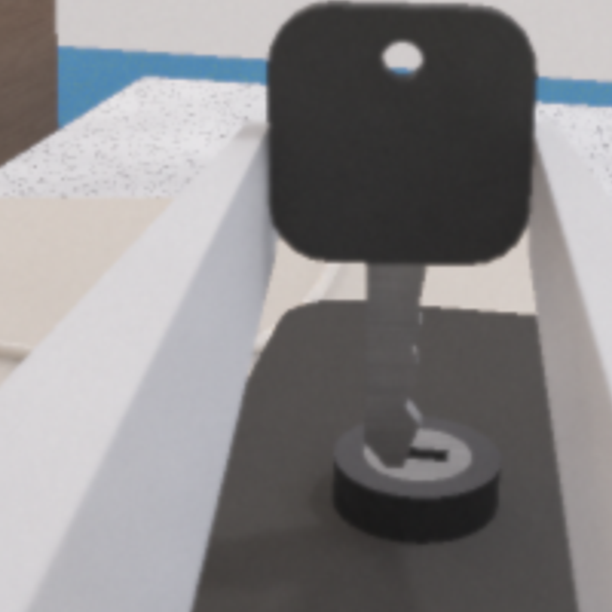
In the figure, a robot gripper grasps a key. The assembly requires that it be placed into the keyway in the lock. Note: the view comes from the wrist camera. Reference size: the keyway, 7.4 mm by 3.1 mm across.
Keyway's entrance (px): (417, 453)
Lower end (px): (395, 461)
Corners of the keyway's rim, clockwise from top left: (388, 445), (449, 450), (447, 462), (385, 457)
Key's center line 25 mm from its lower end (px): (399, 258)
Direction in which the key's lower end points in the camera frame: [-0.03, 0.96, 0.29]
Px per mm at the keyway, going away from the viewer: 4.0
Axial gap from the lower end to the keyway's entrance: 2.4 mm
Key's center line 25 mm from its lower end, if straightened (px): (406, 254)
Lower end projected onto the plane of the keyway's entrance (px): (394, 480)
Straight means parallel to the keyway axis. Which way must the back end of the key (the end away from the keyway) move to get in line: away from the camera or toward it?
Away from the camera
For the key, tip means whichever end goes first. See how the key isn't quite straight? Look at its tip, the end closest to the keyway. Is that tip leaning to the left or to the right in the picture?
Right
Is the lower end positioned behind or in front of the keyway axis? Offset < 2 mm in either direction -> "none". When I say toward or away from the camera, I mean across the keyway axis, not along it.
In front
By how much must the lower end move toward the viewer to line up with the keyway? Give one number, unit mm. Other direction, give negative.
-6.6
